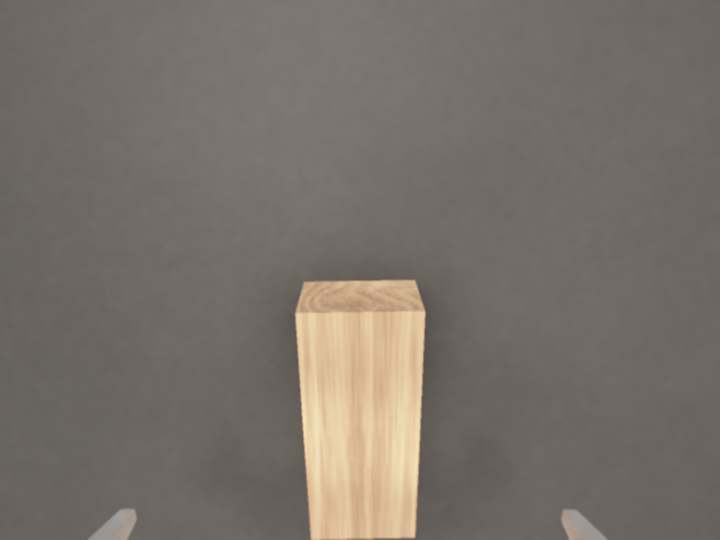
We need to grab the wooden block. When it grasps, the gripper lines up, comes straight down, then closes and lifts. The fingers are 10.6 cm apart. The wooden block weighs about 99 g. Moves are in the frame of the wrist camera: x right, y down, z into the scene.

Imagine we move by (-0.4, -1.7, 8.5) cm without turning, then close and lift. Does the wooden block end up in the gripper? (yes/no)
yes

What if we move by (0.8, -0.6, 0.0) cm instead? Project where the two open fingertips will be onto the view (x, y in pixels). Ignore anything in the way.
(169, 489) and (595, 490)

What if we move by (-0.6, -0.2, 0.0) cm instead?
(109, 505) and (536, 506)

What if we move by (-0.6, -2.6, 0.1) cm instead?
(113, 407) and (536, 409)

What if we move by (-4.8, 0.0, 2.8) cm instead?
(22, 465) and (366, 466)

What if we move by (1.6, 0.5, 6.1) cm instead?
(257, 441) and (533, 442)
